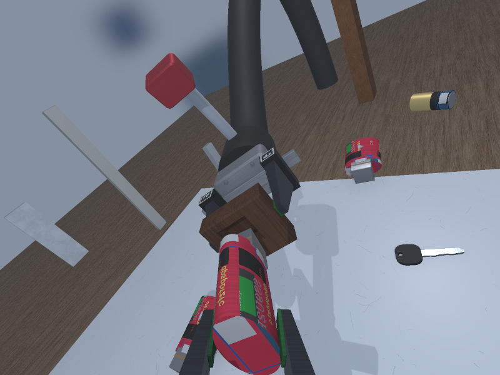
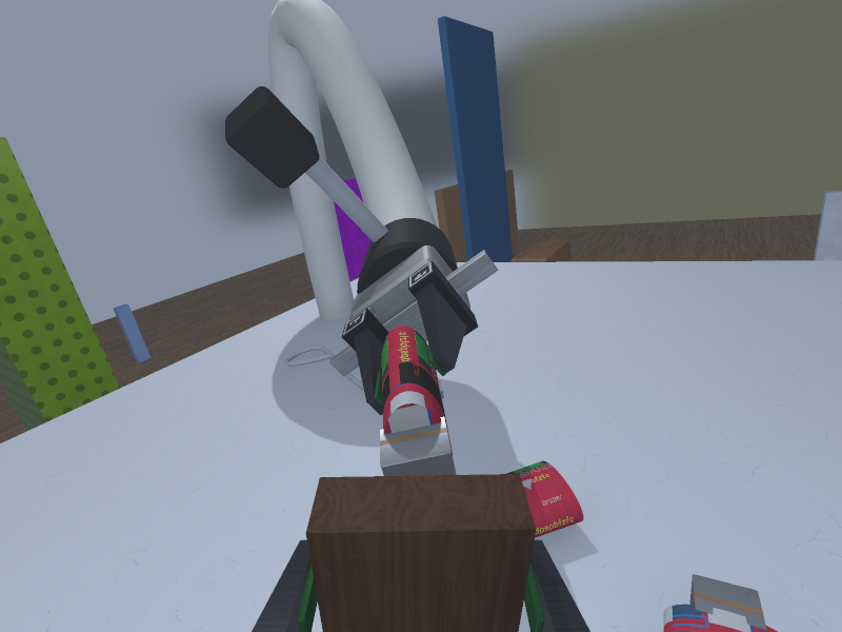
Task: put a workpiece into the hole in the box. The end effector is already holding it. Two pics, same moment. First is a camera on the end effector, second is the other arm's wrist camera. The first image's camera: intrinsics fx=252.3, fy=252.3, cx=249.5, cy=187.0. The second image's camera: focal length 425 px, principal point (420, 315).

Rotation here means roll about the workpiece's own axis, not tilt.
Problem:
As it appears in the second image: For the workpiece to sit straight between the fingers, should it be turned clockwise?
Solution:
No
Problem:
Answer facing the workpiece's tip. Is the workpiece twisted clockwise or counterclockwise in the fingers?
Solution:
Clockwise
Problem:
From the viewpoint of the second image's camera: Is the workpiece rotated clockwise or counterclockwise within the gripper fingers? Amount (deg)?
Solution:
27° clockwise
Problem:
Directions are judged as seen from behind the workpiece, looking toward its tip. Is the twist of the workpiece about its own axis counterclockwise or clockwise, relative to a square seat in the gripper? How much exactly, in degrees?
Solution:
27° counterclockwise
